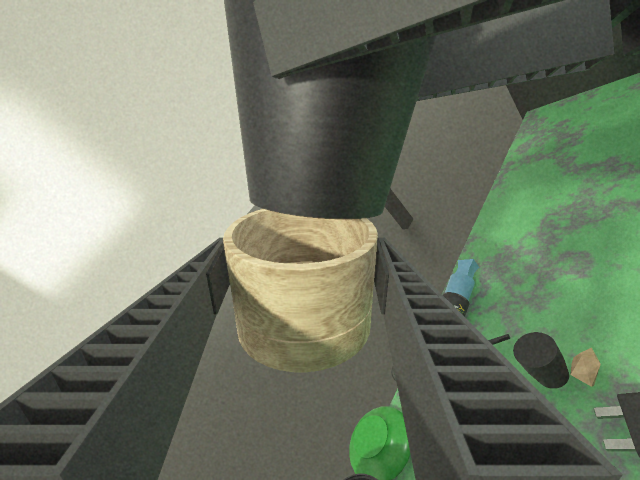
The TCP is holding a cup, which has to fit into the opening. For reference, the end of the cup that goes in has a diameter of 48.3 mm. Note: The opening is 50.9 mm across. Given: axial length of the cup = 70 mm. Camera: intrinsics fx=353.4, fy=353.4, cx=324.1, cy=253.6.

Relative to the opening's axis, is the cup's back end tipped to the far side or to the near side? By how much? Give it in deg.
10° to the far side
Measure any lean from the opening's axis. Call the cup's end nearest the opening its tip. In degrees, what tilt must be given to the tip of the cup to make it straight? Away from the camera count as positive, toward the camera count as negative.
+10°
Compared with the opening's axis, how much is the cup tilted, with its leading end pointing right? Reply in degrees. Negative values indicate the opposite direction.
-6
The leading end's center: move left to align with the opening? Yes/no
Yes
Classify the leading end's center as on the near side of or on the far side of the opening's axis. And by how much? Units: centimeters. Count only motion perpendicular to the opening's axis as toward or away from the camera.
0.14 cm to the far side
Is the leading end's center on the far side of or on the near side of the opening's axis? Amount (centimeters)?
0.14 cm to the far side
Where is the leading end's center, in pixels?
(316, 203)
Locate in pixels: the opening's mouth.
(301, 229)
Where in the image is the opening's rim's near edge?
(300, 263)
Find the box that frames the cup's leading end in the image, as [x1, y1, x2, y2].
[249, 192, 382, 219]
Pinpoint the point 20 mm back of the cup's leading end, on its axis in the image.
(321, 146)
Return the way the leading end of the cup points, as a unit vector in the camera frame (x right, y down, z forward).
[-0.09, 0.95, 0.31]
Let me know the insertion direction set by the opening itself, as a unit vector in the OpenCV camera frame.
[0.00, 0.88, 0.48]
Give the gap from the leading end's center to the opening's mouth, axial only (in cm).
0.98
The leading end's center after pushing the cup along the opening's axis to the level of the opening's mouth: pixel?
(317, 228)
